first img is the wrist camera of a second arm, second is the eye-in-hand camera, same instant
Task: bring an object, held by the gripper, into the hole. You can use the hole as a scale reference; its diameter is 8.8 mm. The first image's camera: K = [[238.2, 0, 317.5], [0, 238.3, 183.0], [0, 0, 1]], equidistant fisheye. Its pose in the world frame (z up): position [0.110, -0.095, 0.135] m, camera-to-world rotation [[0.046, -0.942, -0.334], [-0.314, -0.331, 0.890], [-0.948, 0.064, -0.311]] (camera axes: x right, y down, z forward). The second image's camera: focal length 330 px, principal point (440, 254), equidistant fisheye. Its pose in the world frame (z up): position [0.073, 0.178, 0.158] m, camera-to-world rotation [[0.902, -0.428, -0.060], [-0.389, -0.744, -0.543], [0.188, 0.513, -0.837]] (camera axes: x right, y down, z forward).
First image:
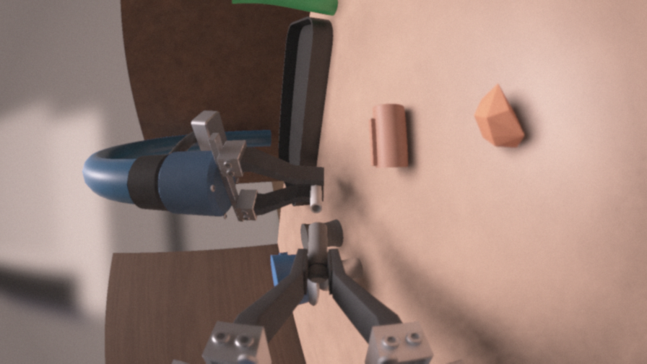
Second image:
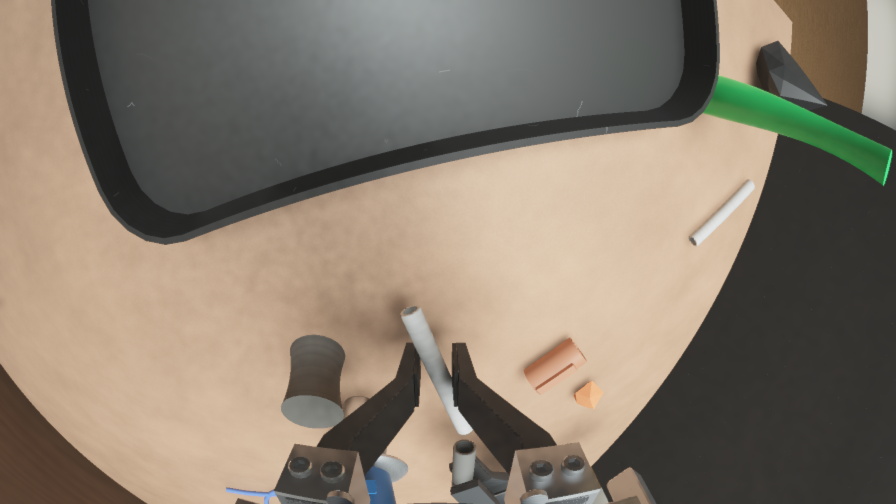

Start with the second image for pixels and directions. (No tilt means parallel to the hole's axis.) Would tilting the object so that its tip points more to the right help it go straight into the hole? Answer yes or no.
no
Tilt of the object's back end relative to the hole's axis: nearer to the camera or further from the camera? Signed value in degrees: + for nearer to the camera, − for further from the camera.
3
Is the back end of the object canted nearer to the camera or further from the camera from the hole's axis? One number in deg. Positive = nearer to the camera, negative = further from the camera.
3
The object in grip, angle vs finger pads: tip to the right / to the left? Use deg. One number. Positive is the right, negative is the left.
20
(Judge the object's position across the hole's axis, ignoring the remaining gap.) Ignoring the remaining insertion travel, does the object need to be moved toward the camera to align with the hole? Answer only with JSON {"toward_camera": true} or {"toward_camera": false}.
{"toward_camera": false}
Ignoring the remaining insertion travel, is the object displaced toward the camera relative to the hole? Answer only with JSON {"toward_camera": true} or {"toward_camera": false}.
{"toward_camera": true}
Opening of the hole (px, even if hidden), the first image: (317, 226)
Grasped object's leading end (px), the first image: (316, 208)
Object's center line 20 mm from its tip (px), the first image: (316, 194)
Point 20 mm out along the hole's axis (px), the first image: (317, 202)
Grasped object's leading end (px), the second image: (465, 428)
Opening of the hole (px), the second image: (464, 447)
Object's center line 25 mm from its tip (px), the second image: (446, 390)
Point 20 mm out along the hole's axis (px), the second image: (466, 419)
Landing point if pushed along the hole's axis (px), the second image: (463, 448)
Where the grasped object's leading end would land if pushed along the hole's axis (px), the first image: (316, 227)
